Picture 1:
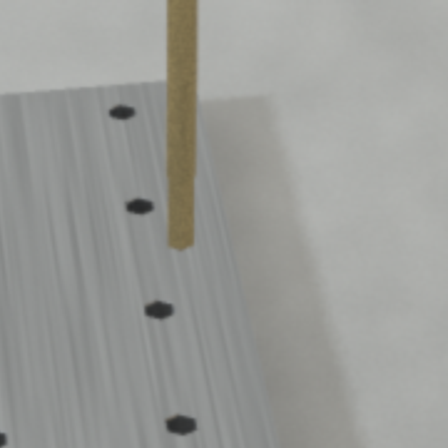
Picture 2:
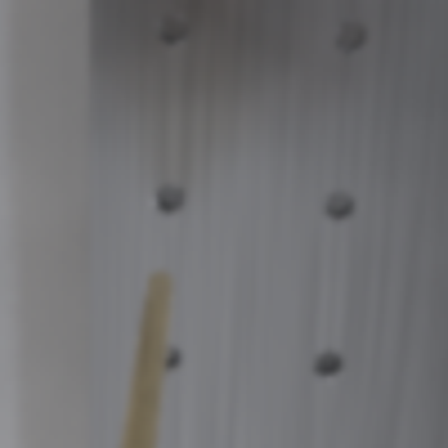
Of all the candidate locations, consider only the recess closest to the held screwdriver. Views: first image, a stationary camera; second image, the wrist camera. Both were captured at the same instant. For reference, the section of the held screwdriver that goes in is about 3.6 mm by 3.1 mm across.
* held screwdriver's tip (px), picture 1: [180, 243]
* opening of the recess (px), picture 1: [181, 424]
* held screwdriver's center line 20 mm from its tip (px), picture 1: [181, 101]
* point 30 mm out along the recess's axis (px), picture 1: [183, 224]
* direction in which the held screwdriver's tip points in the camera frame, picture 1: [0.07, 0.67, 0.74]
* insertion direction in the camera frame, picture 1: [0.07, 0.70, 0.71]
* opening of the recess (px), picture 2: [170, 199]
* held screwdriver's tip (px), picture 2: [160, 282]
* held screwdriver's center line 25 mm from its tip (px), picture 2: [151, 348]
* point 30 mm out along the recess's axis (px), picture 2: [160, 265]
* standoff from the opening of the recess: 24.4 mm
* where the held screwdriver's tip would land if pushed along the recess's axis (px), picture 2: [168, 227]
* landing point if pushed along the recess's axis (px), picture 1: [178, 403]

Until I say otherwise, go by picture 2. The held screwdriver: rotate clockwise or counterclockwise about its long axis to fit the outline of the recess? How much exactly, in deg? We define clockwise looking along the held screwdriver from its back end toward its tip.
Hard to tell from this view: probably between 22 degrees clockwise and 11 degrees counterclockwise. A closer look or another angle would help.

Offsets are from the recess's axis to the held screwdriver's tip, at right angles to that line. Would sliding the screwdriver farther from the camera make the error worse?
Yes

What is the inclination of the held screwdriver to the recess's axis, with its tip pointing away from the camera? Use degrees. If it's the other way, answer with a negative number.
+2

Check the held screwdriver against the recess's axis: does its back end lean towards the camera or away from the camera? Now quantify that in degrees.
2 degrees towards
